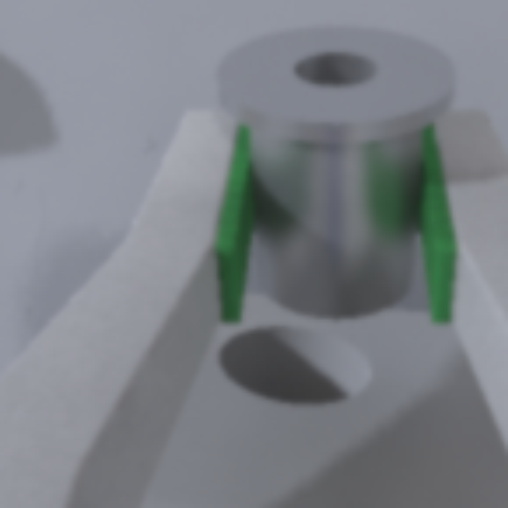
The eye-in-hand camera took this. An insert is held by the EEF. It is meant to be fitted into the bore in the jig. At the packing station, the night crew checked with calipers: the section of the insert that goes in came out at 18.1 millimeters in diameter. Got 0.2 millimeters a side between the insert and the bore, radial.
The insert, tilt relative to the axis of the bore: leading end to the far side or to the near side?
far side

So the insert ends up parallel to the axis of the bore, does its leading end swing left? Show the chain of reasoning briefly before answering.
Leading end at [336, 270]
20 mm back along its center line: [336, 113]
If it were straight, that would be at [360, 102]
The difference has a component of 22.5 px left
At about 9.46 px/mm, that's 22.5 / 9.46 = 2.4 mm
Its back end leans asin(2.4 / 20) = 7° that way, so its leading end points right
Answer: yes

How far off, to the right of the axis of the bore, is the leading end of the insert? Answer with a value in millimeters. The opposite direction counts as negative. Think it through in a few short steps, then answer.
Leading end at [336, 270], bore at [295, 363]
Gap along the axis ≈ 13.3 mm
Pushed straight in, it lands at [321, 369]
Its miss has a component of 27.2 px right
Scale that way ≈ 8.38 px/mm
Offset = 27.2 / 8.38 = 3.2 mm
Answer: +3.2

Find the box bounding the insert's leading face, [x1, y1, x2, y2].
[257, 227, 415, 319]

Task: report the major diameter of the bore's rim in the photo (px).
153

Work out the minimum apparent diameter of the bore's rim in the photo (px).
76

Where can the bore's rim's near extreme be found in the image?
[288, 403]

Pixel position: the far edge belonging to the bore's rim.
[301, 327]

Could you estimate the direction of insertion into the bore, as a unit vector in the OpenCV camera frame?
[-0.13, 0.97, 0.21]

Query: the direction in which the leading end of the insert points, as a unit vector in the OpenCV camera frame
[0.00, 0.92, 0.40]

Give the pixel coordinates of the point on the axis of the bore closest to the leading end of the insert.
[308, 264]

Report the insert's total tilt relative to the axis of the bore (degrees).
13
